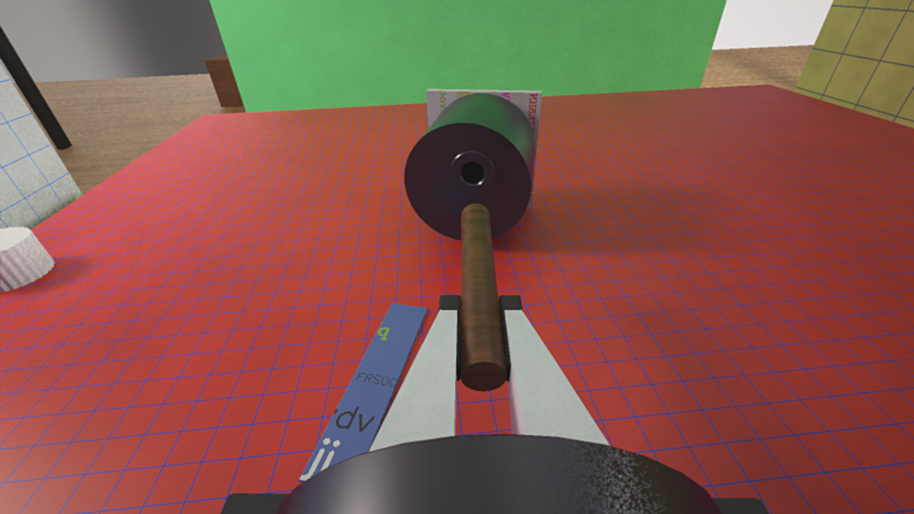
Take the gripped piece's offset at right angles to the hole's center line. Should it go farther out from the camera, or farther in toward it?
Farther out from the camera, 3 mm.
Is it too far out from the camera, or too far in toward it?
Too far in toward the camera, 3 mm.
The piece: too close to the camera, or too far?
Too close
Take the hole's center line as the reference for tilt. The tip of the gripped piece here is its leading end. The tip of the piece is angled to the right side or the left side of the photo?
It is angled to the left side.
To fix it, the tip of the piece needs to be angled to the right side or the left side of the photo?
It needs to be angled to the right side.
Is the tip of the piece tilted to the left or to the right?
The tip is tilted to the left.
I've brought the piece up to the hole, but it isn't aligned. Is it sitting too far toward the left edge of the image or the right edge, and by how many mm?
The right edge, 8 mm
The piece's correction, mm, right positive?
-8 mm
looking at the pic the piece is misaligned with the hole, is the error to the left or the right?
to the right
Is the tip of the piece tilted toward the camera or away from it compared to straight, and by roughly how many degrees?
Away from the camera, 3°
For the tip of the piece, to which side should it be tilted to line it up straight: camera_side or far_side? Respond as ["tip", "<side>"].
["tip", "camera_side"]
